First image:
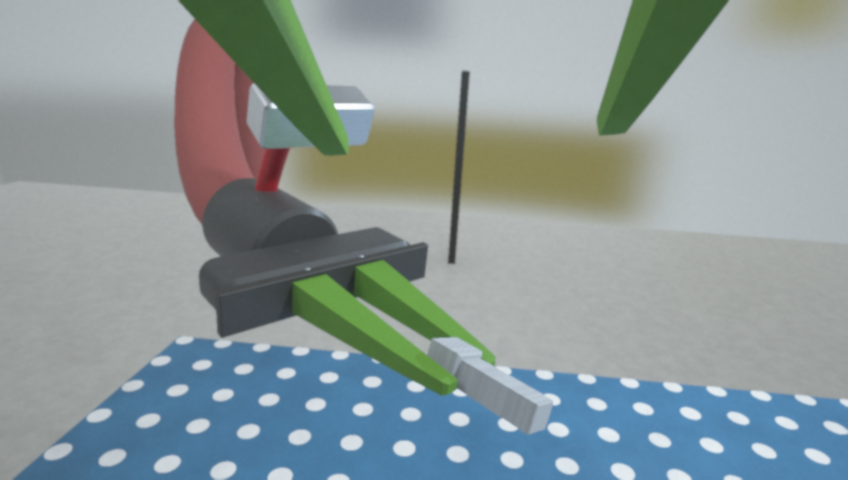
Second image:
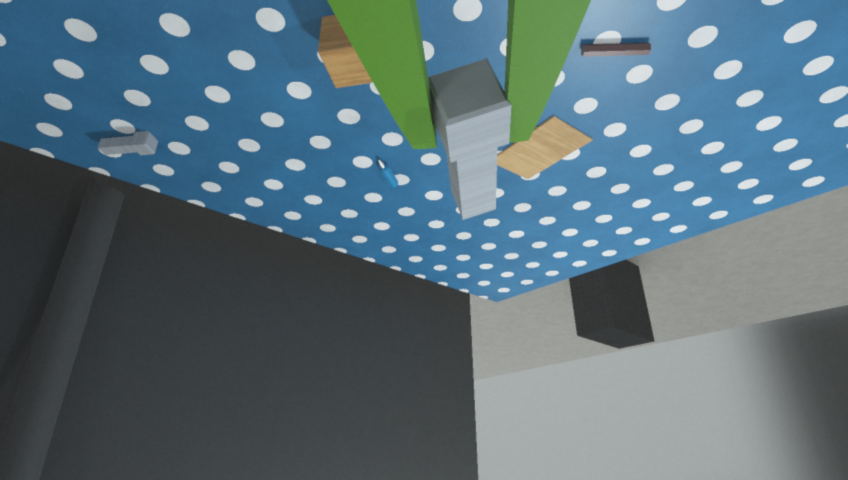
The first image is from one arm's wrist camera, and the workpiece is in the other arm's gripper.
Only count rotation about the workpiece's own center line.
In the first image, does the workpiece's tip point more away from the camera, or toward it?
toward

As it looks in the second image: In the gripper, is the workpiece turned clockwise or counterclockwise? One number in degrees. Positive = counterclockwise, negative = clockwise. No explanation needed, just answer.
16.9

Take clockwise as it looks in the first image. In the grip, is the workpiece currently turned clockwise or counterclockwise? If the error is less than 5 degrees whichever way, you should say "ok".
clockwise

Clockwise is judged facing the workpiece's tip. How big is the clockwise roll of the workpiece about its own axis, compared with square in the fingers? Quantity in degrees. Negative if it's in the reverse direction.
16.9

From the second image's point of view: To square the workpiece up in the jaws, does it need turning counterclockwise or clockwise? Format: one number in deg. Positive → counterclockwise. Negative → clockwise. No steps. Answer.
-16.9
